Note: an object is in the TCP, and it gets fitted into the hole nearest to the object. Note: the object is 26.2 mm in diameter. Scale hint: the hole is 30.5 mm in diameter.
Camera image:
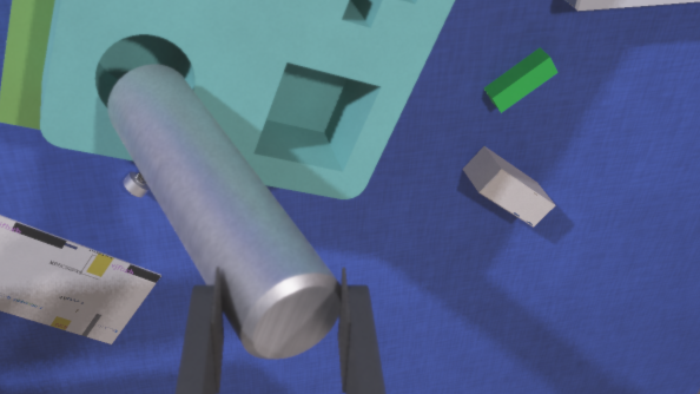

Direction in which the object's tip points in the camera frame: [-0.47, -0.64, 0.61]
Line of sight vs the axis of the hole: 27 degrees
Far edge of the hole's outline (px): (152, 124)
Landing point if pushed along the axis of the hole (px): (146, 91)

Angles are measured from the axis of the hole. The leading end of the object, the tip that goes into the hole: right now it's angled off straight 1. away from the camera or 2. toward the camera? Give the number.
2
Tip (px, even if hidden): (147, 100)

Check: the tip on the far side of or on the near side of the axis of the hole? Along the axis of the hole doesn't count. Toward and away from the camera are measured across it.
Far side

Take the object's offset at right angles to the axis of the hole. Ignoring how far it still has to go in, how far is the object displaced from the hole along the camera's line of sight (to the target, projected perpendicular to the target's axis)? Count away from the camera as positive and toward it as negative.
+3 mm
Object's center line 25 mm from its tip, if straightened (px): (154, 143)

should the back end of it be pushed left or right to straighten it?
left
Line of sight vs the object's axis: 34 degrees
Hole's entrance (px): (145, 81)
